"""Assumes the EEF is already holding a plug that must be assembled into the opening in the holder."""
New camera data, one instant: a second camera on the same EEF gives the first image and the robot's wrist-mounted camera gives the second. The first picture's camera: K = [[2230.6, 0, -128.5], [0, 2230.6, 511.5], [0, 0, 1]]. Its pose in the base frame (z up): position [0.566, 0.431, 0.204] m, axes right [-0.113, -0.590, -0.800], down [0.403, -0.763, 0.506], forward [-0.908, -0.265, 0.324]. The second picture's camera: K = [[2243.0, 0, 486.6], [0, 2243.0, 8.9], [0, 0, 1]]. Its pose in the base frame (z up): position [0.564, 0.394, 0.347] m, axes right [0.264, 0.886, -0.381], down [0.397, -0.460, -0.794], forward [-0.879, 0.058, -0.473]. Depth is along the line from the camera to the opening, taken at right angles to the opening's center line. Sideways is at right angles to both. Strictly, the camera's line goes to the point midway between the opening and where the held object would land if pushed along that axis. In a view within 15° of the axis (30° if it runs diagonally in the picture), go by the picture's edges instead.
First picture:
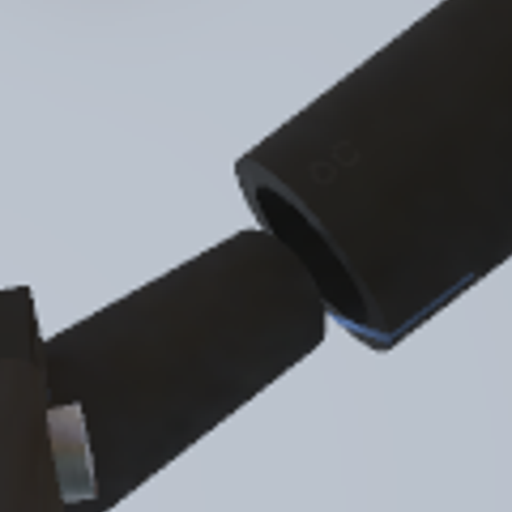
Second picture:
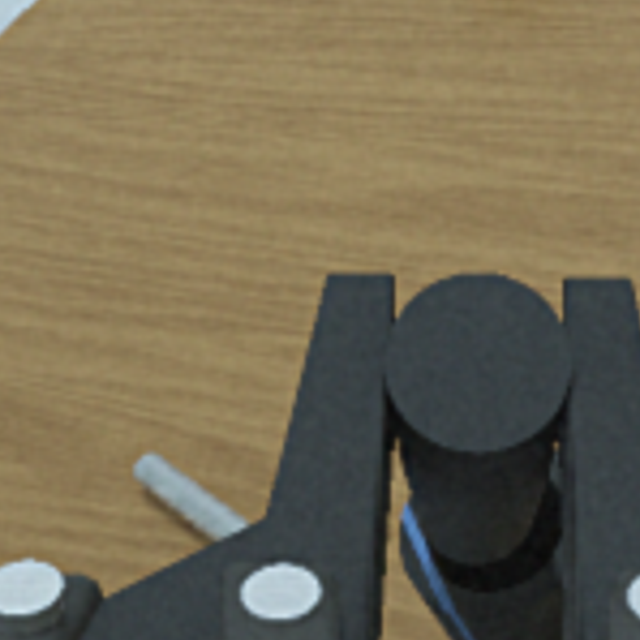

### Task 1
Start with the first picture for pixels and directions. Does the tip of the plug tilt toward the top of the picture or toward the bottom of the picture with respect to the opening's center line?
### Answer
Down
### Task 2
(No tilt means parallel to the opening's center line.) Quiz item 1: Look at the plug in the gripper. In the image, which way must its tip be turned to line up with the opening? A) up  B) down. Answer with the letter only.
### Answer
A
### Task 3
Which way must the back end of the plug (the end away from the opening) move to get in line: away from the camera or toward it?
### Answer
Away from the camera
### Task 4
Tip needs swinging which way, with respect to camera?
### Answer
Toward the camera.
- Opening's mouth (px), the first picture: (311, 255)
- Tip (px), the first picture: (275, 291)
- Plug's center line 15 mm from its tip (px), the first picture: (116, 396)
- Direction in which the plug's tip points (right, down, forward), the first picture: [0.78, -0.51, 0.35]
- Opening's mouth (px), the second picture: (494, 524)
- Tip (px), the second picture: (475, 505)
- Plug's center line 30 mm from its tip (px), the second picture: (477, 401)
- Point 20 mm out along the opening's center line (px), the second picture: (425, 409)
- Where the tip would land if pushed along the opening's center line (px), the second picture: (486, 523)
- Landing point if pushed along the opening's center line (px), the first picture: (313, 261)
